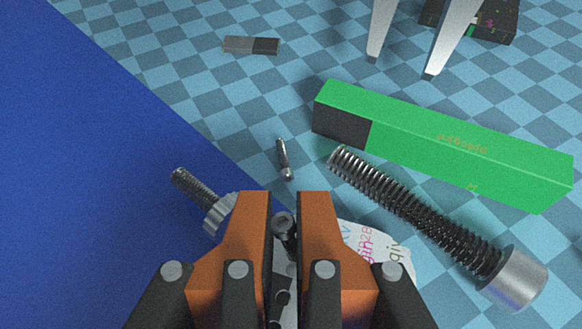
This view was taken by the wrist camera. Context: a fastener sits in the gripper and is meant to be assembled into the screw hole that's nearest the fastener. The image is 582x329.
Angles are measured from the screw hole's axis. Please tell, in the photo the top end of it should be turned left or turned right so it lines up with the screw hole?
right

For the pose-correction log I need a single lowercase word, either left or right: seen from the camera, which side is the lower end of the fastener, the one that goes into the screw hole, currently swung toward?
right

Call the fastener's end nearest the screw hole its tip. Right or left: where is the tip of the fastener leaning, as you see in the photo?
right

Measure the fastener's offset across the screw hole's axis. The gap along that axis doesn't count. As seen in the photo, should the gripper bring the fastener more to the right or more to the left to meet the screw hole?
It should bring it more to the left.

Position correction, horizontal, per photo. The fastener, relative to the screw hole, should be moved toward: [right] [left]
Left

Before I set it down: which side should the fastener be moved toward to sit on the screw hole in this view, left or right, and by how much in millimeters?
Left, 0.6 millimeters

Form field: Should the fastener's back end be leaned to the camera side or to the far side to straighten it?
The back end should be leaned 3° to the camera side.

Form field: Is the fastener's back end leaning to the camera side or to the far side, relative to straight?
The back end leans 3° to the far side.
